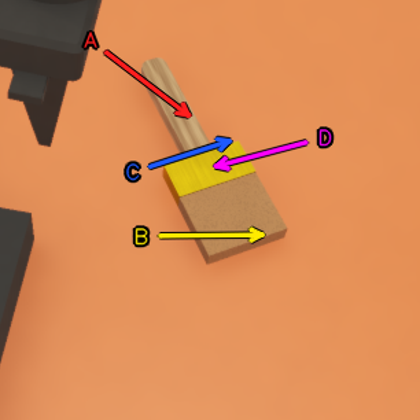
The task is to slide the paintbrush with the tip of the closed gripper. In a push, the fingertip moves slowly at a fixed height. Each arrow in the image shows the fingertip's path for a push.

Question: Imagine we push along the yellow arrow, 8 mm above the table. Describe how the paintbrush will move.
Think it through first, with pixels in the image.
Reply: The push goes from (160, 235) to (262, 234).
In the image, it goes mostly right.
The center of mass is at (205, 168).
The push's line passes below the center of mass.
Pushing right, below the center of mass, turns it counterclockwise.
Answer: It slides, and turns counterclockwise by about 25° (seen from above).
